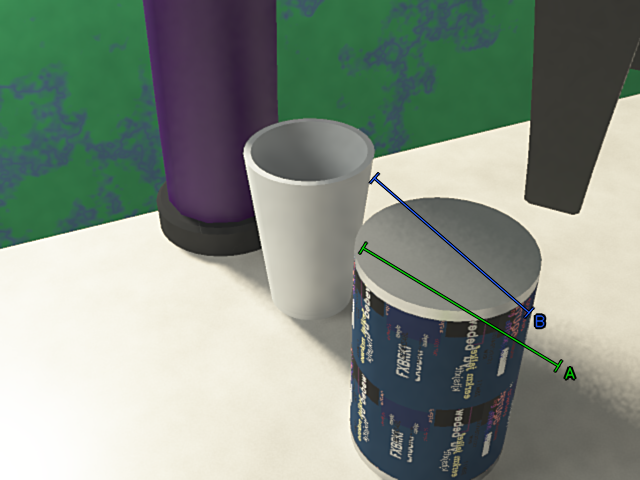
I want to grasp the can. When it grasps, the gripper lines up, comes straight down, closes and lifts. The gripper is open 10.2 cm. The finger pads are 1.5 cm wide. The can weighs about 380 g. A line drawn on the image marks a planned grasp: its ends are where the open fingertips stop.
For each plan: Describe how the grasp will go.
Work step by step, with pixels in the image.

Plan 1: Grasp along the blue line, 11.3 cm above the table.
Open fingertips: [374, 178] and [529, 312]
Way in: clear.
Between the pads: nothing. They close 0.3 cm short of it.
Answer: The fingers miss it, and close on air.
